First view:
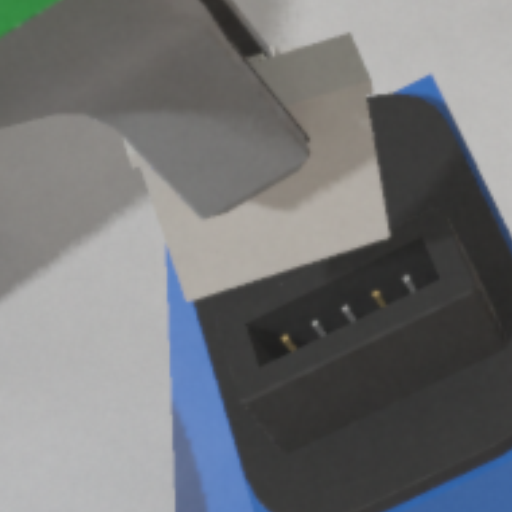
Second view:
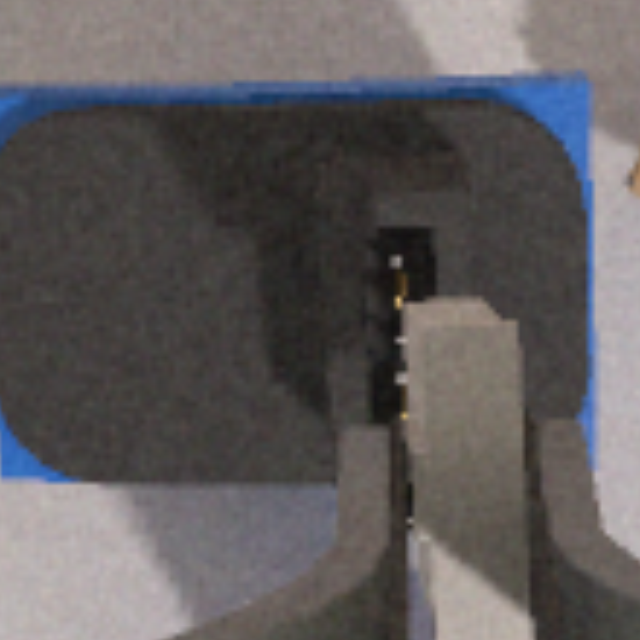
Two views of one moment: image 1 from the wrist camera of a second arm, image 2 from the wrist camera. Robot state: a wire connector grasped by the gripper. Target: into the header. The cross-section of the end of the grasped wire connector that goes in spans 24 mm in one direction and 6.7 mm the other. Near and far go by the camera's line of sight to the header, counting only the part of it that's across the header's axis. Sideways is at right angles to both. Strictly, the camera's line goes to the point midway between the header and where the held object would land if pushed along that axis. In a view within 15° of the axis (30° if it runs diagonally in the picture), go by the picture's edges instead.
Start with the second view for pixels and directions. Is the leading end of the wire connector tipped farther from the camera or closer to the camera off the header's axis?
Farther
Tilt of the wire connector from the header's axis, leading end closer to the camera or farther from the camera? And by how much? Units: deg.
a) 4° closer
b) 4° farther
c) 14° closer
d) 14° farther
d
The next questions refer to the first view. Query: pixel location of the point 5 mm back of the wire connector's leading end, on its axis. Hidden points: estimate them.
[274, 222]
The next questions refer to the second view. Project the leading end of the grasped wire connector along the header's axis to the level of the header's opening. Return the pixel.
[443, 359]
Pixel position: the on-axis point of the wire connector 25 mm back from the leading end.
[475, 488]
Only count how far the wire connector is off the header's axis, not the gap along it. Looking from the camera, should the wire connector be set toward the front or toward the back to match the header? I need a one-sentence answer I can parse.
It should be set toward the front.
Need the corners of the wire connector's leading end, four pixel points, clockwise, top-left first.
[402, 301], [478, 297], [491, 557], [416, 562]
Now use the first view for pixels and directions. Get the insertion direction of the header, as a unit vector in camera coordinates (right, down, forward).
[0.36, 0.58, 0.73]
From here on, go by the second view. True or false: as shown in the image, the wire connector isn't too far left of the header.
True
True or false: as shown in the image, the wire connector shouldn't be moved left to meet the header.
False
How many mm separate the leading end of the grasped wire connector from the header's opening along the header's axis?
18 mm
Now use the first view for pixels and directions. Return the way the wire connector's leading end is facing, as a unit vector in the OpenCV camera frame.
[0.13, 0.61, 0.78]
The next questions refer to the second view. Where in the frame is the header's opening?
[400, 345]
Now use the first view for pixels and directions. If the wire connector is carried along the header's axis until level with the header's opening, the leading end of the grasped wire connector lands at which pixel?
[338, 332]
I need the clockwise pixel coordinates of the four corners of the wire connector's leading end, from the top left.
[173, 259], [372, 195], [390, 238], [186, 303]
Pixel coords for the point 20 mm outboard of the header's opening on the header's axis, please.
[277, 207]
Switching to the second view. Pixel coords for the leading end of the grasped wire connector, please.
[447, 431]
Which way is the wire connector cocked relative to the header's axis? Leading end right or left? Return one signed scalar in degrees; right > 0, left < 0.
-4
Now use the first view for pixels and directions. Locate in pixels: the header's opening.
[341, 301]
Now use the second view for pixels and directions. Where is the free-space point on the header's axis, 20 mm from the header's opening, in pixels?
[399, 425]
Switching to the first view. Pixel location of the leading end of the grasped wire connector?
[281, 249]
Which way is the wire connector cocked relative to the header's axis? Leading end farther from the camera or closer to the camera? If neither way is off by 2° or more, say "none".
Farther
